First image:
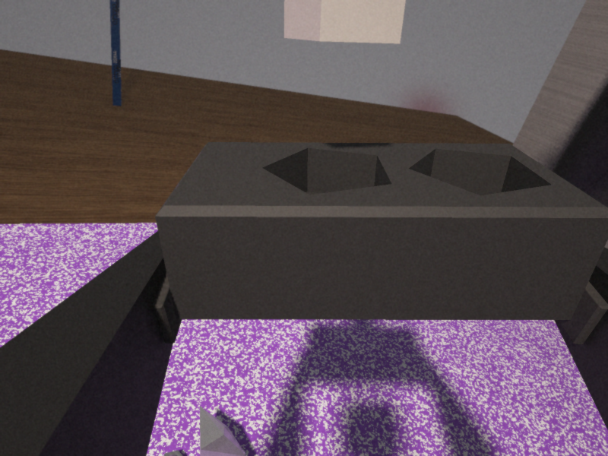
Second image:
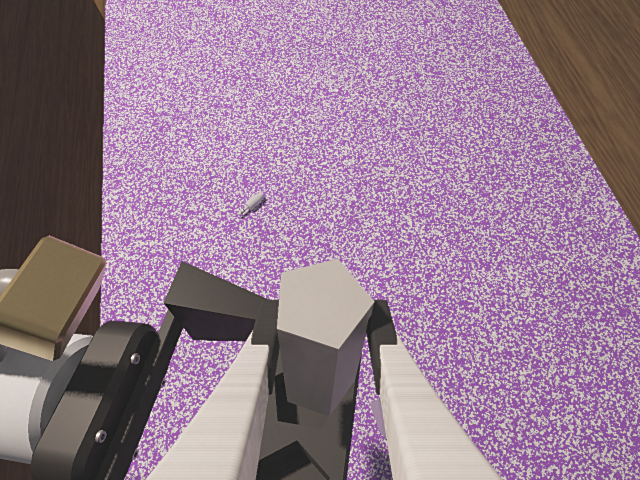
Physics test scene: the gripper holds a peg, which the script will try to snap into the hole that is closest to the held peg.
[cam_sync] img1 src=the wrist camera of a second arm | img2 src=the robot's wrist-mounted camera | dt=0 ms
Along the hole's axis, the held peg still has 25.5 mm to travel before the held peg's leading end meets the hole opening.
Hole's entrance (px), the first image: [329, 168]
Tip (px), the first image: [345, 40]
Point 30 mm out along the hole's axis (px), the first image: [335, 16]
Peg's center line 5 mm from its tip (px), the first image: [347, 12]
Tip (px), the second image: [318, 380]
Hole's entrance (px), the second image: [305, 393]
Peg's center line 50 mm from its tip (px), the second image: [321, 318]
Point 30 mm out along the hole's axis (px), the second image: [302, 365]
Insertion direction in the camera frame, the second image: [0.01, 0.62, 0.79]
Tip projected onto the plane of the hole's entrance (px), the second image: [319, 402]
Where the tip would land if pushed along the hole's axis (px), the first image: [339, 159]
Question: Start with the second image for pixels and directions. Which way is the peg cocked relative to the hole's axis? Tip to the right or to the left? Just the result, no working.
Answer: Left
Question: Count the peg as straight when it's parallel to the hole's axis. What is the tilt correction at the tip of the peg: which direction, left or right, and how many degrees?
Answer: Right, 1.6°
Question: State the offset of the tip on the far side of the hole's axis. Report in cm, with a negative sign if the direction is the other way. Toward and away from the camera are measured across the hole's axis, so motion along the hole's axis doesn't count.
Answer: -0.42
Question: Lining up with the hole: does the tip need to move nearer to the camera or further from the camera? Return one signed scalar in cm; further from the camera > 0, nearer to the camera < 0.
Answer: +0.42
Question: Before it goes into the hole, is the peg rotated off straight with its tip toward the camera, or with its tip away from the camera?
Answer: It's rotated with its tip away from the camera.
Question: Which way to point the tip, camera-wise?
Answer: Toward the camera.
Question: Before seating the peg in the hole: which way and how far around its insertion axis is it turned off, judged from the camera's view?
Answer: clockwise 9.1°
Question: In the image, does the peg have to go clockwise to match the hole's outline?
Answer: No.
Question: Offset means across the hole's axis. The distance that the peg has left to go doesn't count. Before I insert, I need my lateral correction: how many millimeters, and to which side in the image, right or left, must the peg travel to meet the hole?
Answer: 5.0 mm, left
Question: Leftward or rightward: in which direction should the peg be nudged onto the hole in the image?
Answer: Leftward
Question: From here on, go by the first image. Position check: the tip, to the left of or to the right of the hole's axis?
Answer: Right
